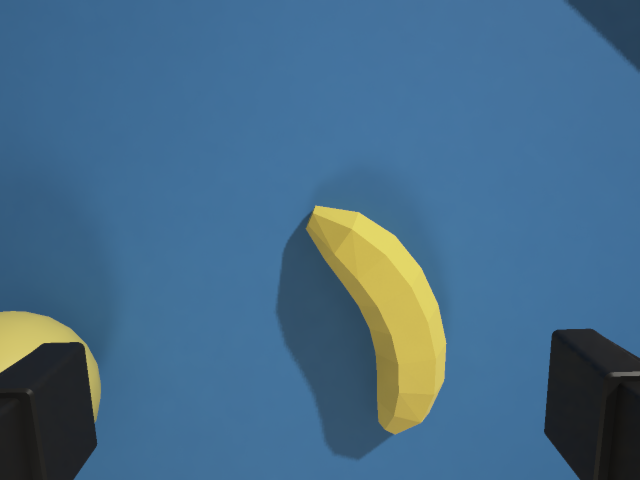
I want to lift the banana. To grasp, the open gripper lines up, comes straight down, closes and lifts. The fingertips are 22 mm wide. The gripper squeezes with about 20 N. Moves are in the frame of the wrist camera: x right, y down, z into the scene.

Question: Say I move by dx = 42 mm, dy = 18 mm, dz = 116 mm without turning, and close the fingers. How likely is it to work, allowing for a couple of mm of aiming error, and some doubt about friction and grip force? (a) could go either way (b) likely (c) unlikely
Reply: b
